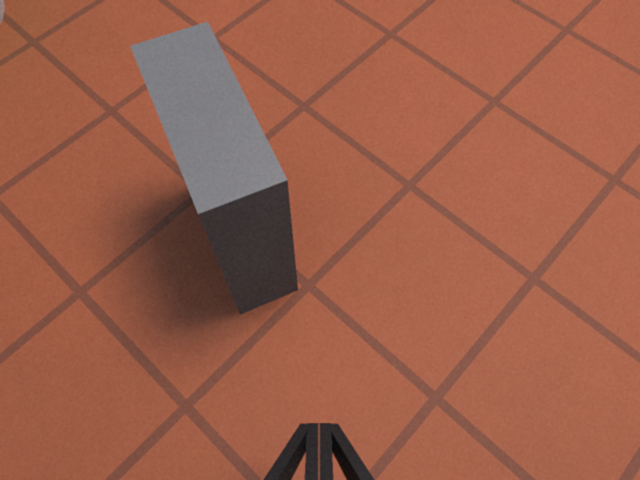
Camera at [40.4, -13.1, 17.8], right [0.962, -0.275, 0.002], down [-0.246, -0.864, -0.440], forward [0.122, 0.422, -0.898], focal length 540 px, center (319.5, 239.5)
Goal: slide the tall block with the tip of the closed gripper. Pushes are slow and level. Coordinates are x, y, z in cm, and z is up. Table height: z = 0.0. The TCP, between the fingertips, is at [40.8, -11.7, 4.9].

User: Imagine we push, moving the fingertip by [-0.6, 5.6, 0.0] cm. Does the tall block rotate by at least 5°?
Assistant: No

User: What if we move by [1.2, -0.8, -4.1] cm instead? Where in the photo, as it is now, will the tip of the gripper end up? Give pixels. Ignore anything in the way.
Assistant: [365, 464]

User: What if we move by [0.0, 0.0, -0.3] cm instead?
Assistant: [319, 433]

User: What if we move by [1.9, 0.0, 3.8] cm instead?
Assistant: [430, 370]
